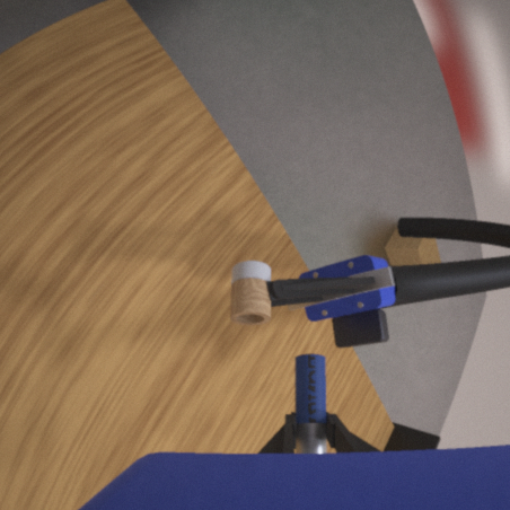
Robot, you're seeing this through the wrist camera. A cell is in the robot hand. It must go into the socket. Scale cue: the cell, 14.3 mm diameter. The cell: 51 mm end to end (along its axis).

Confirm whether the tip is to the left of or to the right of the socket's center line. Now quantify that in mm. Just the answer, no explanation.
right, 30.2 mm
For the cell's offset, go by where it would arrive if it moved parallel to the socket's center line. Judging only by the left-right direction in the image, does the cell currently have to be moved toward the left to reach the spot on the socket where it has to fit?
Yes
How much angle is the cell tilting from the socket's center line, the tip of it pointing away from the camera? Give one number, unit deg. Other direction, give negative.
0
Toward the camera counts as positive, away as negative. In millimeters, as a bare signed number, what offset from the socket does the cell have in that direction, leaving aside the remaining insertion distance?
25.0
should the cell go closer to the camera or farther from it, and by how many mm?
farther from the camera, 25.0 mm
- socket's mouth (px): (250, 318)
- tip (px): (310, 357)
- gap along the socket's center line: 28.1 mm
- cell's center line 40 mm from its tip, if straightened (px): (312, 443)
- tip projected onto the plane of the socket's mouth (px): (308, 301)
